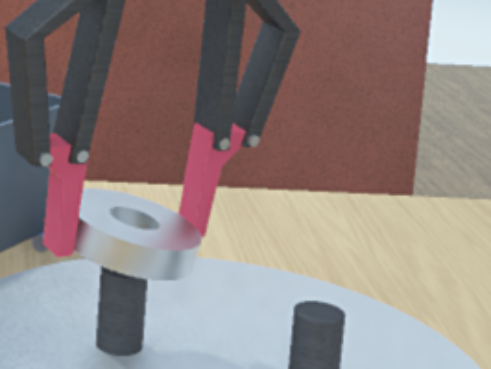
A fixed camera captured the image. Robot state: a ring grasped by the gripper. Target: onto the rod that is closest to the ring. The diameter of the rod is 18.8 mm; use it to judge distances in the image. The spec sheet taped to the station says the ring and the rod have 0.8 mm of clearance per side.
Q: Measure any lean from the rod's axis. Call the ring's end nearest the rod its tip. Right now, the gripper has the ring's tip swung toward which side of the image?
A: Left
